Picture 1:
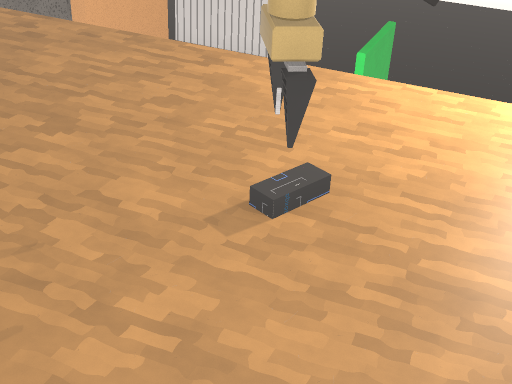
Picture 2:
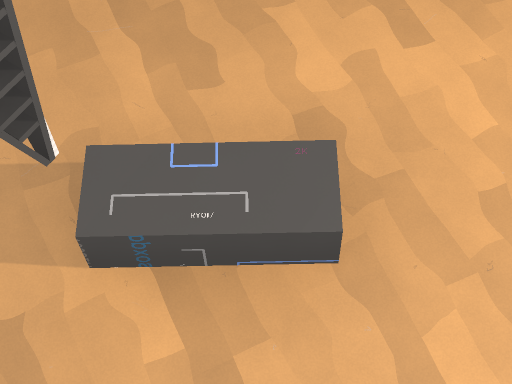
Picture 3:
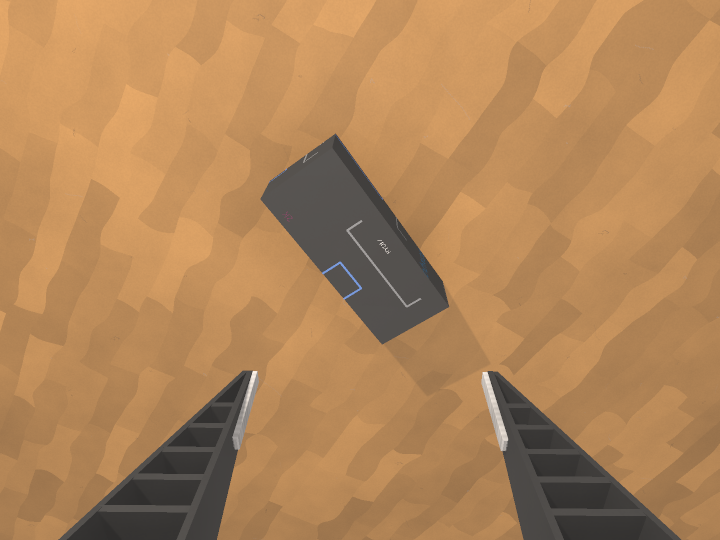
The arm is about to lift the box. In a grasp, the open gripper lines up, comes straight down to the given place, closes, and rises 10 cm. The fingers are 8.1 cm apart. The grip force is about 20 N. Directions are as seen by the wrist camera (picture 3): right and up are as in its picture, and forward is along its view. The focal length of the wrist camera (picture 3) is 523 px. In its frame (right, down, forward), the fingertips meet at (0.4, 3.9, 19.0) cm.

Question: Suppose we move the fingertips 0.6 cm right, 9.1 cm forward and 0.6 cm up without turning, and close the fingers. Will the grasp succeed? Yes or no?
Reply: No

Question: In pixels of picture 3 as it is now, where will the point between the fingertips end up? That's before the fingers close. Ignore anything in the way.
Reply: (377, 331)
